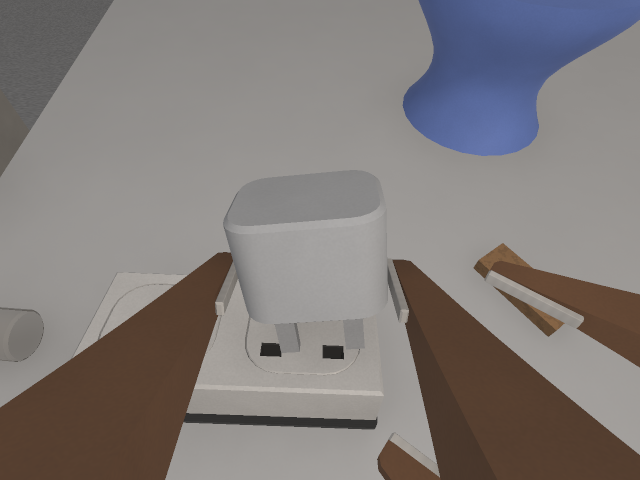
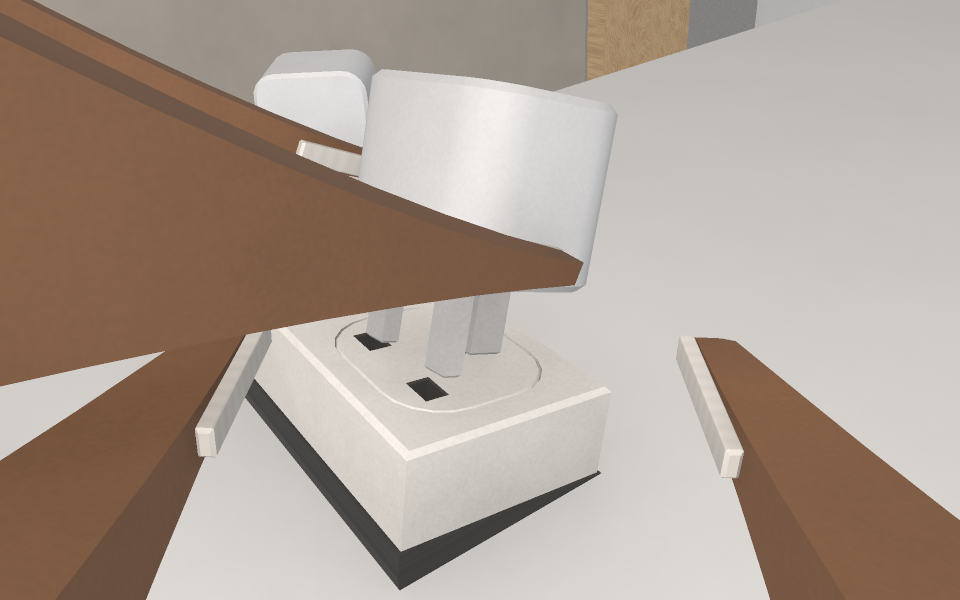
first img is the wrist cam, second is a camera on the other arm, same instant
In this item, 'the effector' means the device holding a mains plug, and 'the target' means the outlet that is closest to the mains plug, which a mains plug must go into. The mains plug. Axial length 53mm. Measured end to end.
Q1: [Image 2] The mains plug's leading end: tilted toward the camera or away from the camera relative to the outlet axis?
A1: toward
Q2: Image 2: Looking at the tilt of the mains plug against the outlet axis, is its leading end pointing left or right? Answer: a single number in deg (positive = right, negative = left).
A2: -4
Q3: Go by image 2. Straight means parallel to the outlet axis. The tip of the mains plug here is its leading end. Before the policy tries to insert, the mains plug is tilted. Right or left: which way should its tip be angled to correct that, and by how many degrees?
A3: Right, 4 degrees
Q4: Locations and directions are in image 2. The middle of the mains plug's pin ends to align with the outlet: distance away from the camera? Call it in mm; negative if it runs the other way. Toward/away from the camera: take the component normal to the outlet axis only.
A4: 7.1
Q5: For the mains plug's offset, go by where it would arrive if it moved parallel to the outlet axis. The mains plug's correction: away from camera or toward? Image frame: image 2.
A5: Away from the camera.
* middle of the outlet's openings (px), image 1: (303, 328)
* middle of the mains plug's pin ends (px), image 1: (323, 327)
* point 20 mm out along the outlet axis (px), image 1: (304, 294)
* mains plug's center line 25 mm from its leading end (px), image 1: (315, 272)
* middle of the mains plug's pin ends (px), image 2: (450, 353)
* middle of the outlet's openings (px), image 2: (437, 353)
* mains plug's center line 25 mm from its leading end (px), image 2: (469, 231)
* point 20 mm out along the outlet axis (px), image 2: (444, 266)
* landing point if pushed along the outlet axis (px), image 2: (448, 371)
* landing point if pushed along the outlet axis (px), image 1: (323, 333)
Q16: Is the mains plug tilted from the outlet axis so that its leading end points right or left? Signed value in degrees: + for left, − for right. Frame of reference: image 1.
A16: -9
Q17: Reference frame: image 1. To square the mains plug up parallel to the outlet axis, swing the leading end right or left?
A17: left
